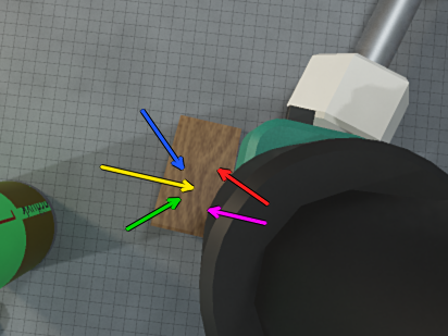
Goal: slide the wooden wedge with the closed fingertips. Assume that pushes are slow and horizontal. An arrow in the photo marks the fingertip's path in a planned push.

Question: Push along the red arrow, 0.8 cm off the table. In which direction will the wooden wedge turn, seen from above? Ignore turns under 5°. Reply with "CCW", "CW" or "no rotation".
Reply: CCW

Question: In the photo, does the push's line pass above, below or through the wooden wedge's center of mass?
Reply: Above it

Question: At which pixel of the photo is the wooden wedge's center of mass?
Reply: (195, 188)

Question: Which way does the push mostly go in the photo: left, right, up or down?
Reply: left

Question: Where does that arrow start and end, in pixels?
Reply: From (267, 203) to (219, 170)
